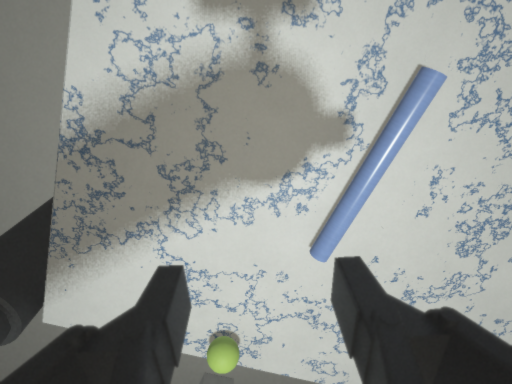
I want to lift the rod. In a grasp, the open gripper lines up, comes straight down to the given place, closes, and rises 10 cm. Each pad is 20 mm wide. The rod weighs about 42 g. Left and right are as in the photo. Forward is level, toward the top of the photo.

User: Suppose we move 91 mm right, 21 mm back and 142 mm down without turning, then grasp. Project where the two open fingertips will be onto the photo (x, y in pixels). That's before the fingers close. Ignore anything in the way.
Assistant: (332, 178) and (393, 175)

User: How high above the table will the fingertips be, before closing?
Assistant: 6 mm

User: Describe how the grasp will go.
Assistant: It's held firmly, and lifts cleanly.
